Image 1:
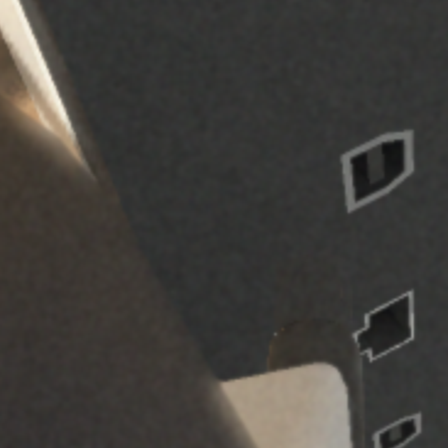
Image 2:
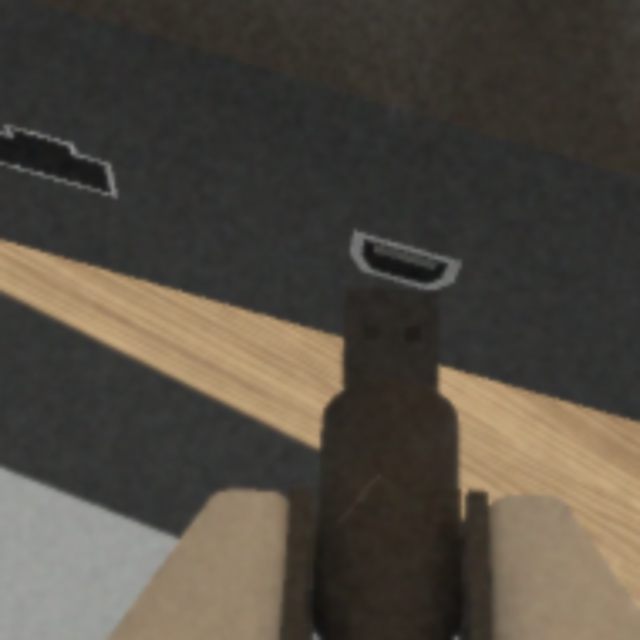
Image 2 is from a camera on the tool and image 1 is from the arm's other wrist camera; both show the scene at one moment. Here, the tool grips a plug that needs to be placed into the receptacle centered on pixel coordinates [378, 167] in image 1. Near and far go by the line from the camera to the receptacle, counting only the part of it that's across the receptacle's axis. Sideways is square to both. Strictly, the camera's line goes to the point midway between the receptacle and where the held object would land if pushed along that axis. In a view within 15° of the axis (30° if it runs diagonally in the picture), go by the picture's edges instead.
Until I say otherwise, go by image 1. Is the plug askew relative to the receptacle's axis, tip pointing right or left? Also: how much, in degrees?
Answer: right, 23 deg

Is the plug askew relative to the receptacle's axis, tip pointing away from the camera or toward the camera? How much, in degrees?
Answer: away, 20 deg

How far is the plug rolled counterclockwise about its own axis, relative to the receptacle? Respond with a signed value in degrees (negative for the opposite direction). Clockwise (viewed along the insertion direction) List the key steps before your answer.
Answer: Across its tip, its midline runs from (287, 283) to (345, 270)
Matched to the receptacle, that would run from (286, 280) to (346, 274)
So it's rolled about 9° counterclockwise
Final answer: 9
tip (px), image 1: (316, 277)
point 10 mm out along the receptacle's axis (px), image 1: (420, 218)
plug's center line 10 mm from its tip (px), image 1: (316, 338)
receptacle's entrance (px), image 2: (402, 263)
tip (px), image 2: (391, 317)
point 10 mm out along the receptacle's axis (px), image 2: (376, 356)
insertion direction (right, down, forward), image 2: [0.26, -0.94, 0.22]
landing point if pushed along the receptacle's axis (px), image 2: (422, 206)
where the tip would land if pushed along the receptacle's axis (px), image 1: (274, 219)
